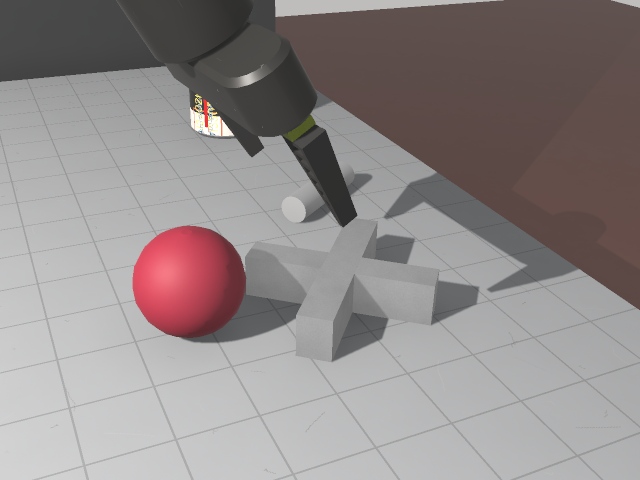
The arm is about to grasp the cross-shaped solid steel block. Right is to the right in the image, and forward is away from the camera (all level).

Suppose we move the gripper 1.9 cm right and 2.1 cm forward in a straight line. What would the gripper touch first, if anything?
Nothing
